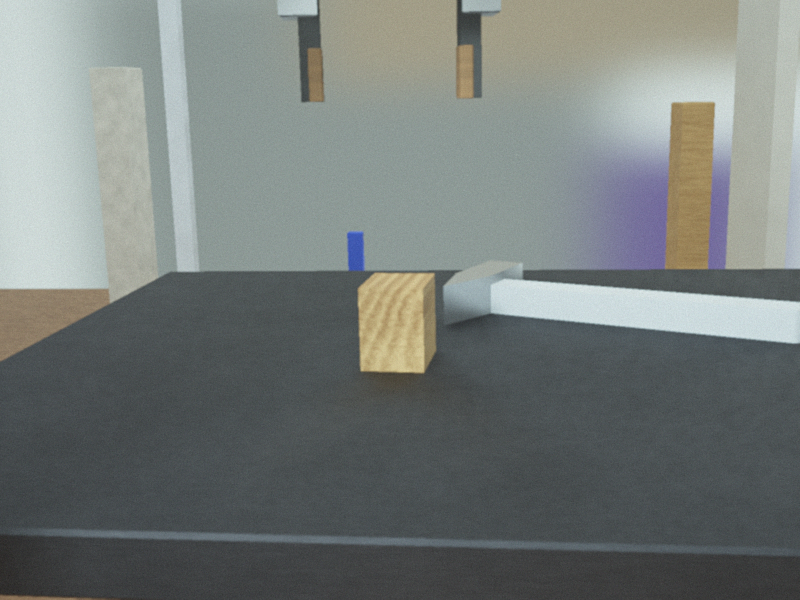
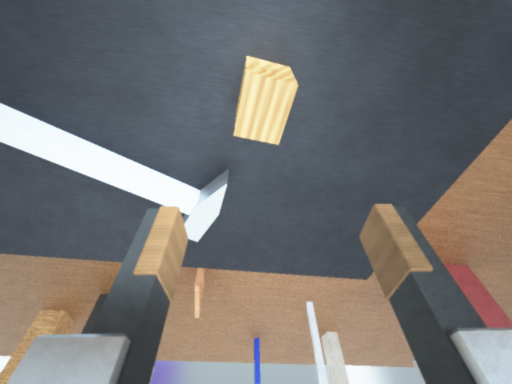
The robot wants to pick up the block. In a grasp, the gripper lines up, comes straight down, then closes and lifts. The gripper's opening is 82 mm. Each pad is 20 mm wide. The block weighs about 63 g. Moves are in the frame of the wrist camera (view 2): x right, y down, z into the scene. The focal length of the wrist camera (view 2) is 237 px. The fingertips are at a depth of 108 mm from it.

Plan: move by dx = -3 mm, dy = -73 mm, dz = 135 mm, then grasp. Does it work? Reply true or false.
false

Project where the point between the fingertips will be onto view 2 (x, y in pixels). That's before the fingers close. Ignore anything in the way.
(261, 133)

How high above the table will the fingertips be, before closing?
14 mm

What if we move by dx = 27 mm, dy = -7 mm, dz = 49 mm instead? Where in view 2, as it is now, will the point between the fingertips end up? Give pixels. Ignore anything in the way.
(309, 202)

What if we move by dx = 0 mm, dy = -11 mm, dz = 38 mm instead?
(270, 197)

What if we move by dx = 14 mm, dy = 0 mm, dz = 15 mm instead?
(301, 218)

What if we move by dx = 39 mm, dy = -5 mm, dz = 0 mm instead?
(361, 211)

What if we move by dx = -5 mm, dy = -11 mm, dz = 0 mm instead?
(265, 197)

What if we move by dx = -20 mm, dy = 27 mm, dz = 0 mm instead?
(231, 281)

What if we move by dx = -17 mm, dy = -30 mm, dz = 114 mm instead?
(247, 174)

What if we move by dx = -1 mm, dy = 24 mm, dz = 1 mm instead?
(272, 273)
